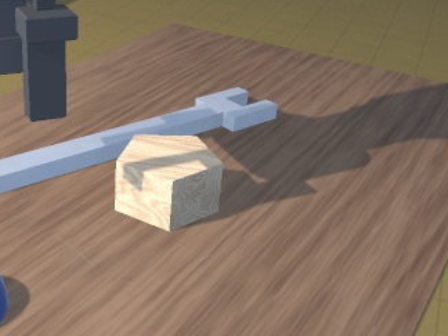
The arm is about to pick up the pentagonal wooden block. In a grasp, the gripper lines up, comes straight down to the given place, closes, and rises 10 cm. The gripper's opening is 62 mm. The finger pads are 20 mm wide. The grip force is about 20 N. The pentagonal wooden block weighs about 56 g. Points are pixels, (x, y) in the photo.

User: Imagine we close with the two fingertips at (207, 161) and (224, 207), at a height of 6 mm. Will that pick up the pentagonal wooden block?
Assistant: No
